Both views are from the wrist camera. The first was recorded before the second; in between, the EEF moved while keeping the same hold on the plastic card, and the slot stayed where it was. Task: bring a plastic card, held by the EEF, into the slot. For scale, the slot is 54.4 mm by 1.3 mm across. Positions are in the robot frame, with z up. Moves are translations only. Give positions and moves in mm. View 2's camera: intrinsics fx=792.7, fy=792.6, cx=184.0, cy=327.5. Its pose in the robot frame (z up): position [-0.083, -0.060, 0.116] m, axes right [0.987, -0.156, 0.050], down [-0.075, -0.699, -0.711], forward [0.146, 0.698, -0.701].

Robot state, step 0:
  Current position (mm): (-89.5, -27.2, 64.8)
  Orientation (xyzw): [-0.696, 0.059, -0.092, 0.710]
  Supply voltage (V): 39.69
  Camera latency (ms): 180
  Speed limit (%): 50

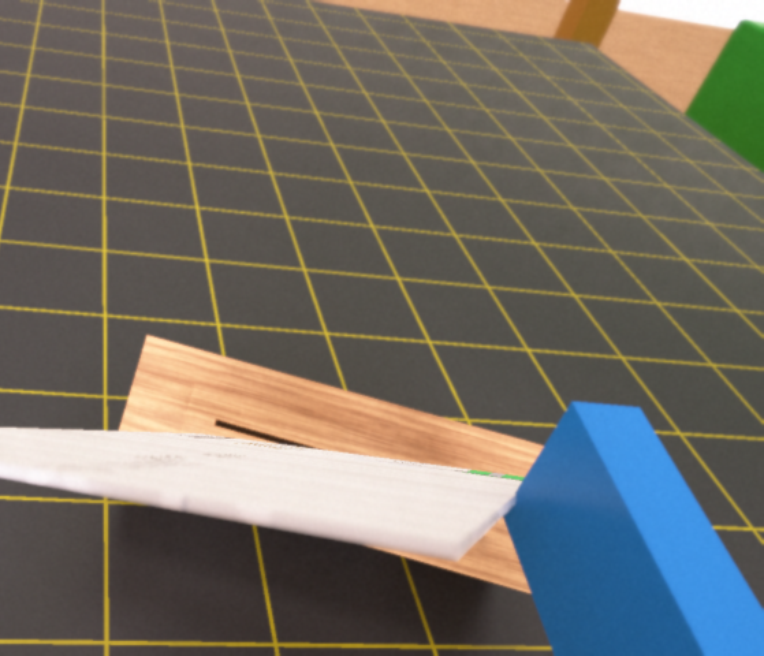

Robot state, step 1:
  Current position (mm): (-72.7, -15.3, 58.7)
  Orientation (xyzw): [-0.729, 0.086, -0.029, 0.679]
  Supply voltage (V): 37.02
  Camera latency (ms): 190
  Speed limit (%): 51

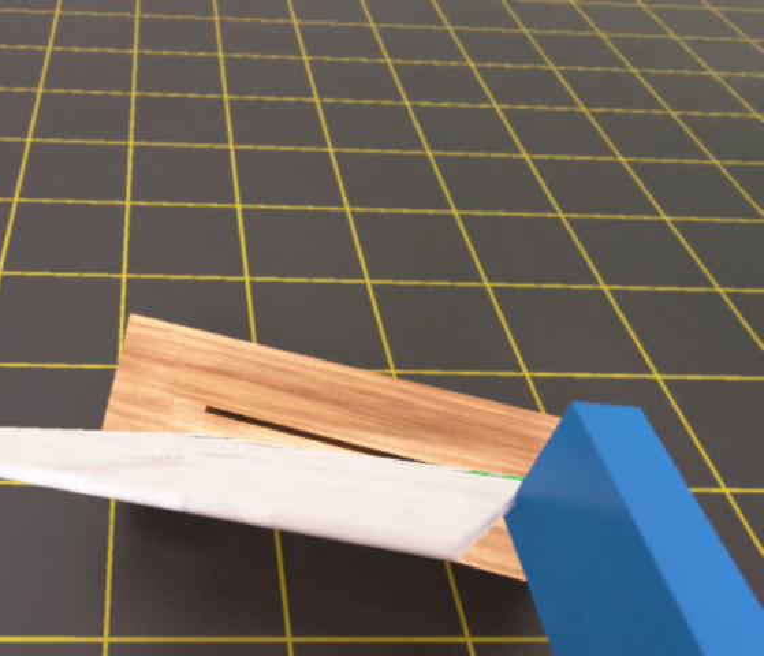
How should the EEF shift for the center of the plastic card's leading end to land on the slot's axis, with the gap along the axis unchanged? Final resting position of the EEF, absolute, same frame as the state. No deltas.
(-72.7, -15.3, 58.7)
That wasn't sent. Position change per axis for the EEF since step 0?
(16.8, 11.9, -6.1)
